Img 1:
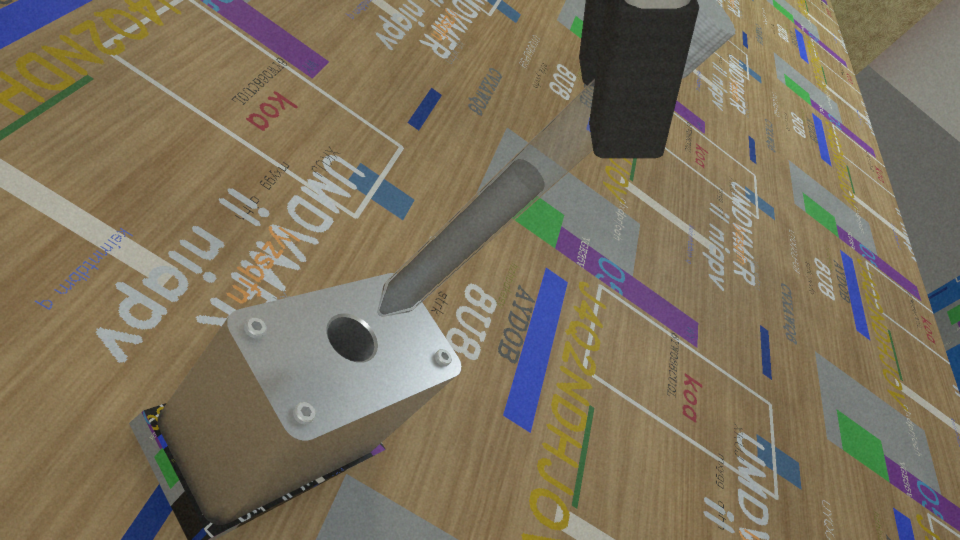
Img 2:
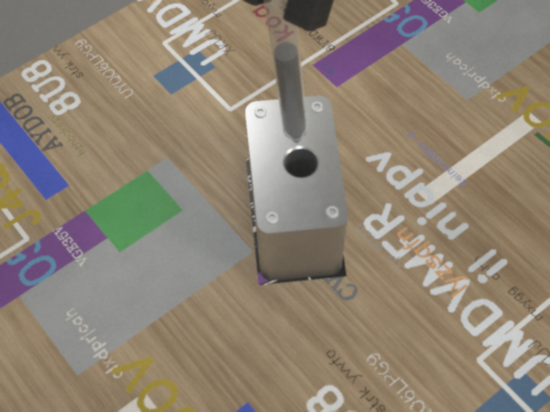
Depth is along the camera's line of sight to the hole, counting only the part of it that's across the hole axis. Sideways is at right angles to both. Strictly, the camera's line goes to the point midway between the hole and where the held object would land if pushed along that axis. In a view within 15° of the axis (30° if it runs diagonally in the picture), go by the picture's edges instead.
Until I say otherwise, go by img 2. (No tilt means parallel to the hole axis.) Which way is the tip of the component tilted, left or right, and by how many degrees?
Right, 4 degrees

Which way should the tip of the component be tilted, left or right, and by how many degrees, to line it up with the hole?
Left, 4 degrees

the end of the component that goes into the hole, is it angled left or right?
right

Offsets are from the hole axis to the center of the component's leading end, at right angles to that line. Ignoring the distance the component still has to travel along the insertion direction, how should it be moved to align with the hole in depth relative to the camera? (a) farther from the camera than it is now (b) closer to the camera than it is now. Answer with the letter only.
b

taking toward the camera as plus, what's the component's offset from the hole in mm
-1.0 mm

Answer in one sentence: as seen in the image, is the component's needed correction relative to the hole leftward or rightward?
Its needed correction is rightward.

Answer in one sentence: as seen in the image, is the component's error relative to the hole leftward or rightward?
Its error is leftward.

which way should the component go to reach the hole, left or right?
right
